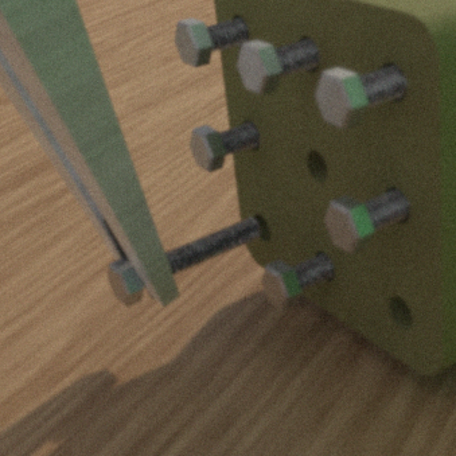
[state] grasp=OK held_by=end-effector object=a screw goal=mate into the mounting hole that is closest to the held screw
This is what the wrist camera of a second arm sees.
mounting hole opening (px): (261, 228)
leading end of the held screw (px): (254, 227)
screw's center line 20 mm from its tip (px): (184, 257)
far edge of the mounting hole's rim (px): (255, 230)
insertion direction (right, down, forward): [0.79, -0.31, 0.53]
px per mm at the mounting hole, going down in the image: 4.0
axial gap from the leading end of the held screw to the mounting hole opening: 2.0 mm
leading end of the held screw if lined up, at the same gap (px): (255, 230)
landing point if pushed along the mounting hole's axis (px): (261, 225)
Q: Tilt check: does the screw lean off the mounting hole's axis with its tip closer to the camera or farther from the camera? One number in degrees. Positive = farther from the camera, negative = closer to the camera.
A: 0.8
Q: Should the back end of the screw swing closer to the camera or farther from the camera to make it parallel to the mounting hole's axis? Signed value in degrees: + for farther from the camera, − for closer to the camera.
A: 0.8
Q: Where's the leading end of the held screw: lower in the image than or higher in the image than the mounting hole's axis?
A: higher
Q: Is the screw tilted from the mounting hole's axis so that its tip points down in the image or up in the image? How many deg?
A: 1.9° up
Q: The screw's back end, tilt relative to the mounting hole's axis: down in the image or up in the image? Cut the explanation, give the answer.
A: down
